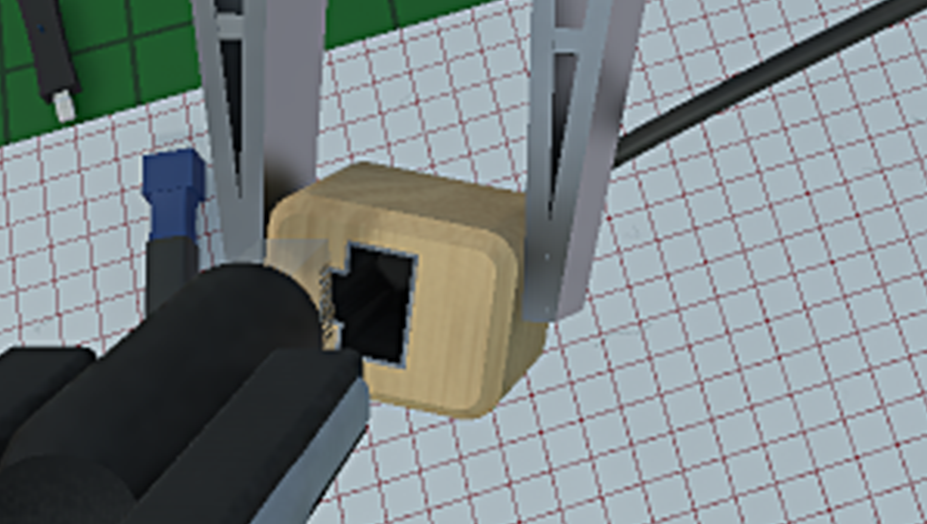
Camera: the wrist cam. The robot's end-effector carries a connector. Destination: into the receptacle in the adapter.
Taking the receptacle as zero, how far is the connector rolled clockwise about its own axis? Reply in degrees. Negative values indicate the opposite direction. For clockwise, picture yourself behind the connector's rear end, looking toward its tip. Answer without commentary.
-9

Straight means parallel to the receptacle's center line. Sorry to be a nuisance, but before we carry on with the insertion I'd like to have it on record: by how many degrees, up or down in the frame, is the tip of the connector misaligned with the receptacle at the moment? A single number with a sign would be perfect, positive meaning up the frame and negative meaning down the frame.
+2°

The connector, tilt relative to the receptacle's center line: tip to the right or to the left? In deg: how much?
7° left

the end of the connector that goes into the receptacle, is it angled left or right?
left

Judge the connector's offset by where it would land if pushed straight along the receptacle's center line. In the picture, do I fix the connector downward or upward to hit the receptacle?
Fix it downward in the picture.

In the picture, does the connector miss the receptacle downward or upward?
It misses upward in the picture.
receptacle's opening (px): (376,305)
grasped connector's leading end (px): (298,295)
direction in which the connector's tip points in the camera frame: [0.01, -0.23, 0.97]
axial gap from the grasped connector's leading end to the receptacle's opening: 14 mm
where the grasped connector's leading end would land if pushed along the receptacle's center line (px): (355,258)
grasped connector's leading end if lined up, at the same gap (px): (321,346)
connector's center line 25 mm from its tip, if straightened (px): (175,377)
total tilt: 8°
